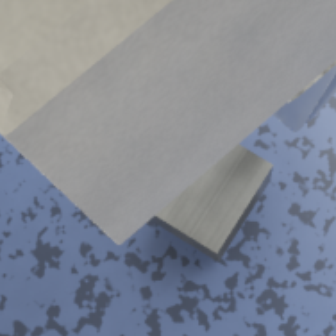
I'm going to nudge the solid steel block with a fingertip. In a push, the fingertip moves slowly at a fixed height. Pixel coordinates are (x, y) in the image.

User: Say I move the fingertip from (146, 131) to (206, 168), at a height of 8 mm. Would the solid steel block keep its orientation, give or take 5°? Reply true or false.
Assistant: false
